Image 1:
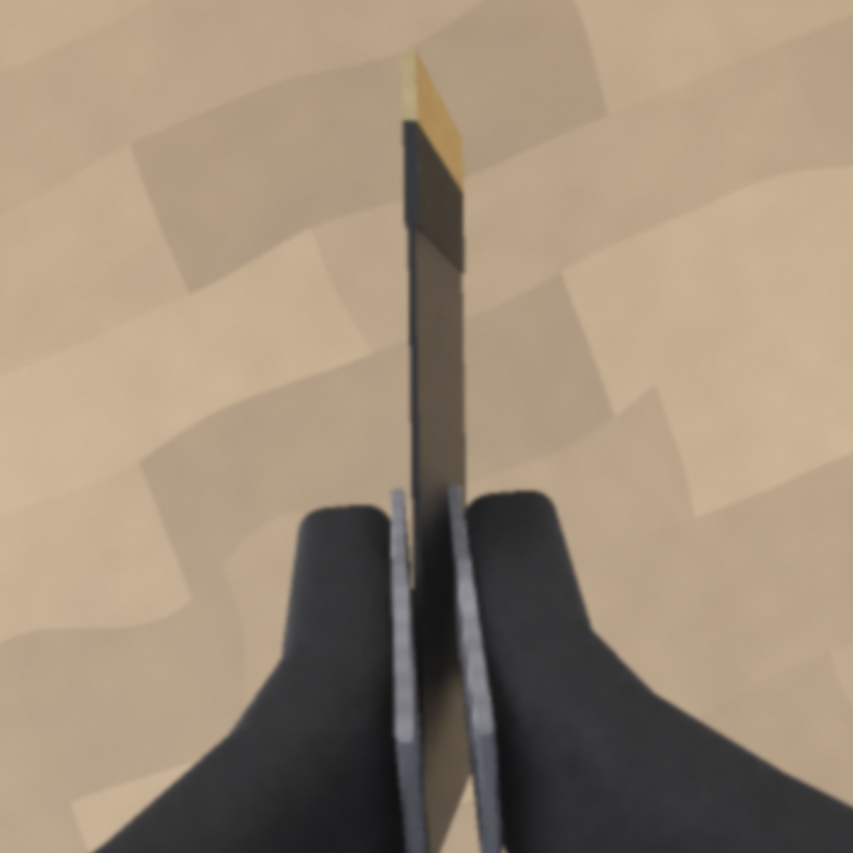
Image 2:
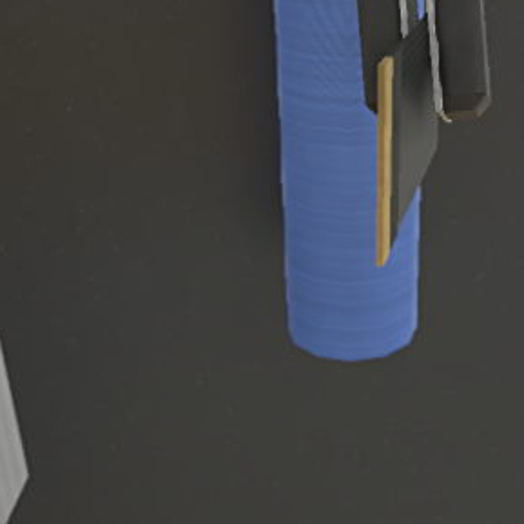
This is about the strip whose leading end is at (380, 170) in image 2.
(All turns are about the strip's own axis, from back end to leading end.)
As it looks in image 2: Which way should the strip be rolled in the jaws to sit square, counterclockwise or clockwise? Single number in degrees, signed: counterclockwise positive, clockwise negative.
8.4
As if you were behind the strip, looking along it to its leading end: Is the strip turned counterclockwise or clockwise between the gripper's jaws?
counterclockwise
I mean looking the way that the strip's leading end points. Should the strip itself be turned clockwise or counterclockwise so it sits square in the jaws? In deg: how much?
8.4° clockwise
